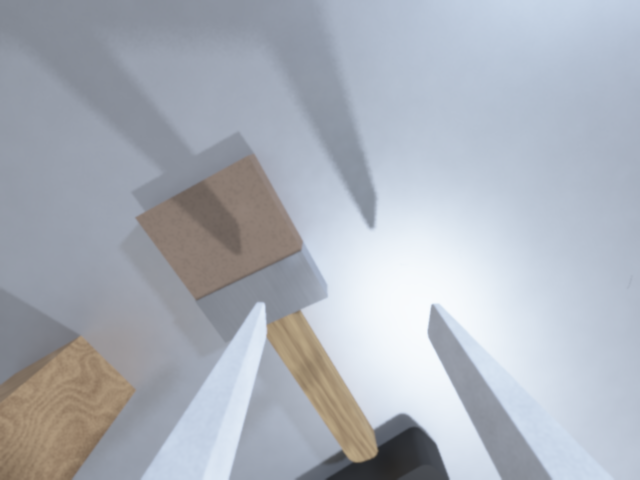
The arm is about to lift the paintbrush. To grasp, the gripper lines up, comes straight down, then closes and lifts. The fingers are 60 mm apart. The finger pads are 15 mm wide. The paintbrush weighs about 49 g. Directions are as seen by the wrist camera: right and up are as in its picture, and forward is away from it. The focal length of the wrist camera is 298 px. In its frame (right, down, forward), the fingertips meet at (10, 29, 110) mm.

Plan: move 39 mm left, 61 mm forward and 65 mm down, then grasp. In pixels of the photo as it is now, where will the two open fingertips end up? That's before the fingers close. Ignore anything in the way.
(217, 402) and (322, 402)

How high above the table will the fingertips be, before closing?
4 mm

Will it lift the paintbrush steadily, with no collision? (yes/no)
no

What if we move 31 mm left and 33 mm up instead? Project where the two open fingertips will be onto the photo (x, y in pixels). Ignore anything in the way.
(181, 228) and (344, 229)

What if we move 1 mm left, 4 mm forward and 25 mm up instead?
(264, 249) and (422, 249)

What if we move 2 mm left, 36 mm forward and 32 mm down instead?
(274, 363) and (397, 363)
